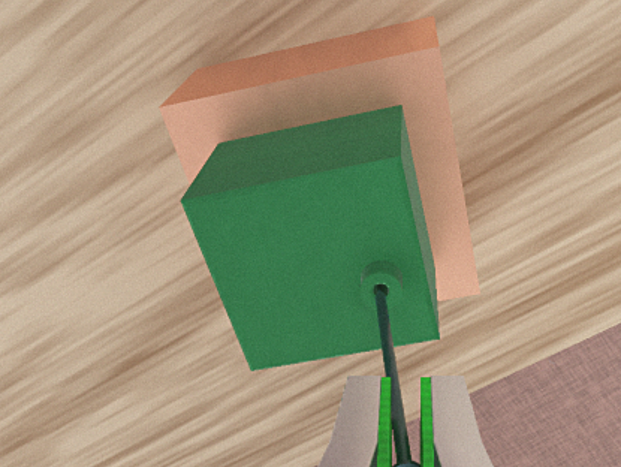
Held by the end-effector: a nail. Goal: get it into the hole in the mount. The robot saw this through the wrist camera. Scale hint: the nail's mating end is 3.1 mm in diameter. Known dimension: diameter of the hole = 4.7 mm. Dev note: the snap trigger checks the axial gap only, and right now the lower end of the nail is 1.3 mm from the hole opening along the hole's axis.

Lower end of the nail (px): (379, 289)

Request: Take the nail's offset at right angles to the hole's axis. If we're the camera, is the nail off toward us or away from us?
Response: toward us
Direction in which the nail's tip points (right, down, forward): [-0.10, -0.55, 0.83]

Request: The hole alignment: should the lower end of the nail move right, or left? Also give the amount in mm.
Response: Right, 0.5 mm
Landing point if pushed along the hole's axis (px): (379, 287)
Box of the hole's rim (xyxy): [372, 285, 389, 299]
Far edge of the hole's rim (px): (380, 299)
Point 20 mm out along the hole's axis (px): (378, 330)
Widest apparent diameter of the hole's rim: 16 px
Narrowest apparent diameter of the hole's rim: 14 px

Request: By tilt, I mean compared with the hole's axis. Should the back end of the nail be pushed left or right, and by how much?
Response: Left, 6°

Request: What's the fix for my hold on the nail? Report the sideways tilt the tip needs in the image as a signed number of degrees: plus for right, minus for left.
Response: 6°

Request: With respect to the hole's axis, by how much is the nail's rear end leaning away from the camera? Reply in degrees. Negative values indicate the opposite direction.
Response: -2
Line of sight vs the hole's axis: 30 degrees
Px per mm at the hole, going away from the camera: 3.0
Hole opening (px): (381, 292)
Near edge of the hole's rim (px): (381, 285)
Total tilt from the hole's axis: 6 degrees
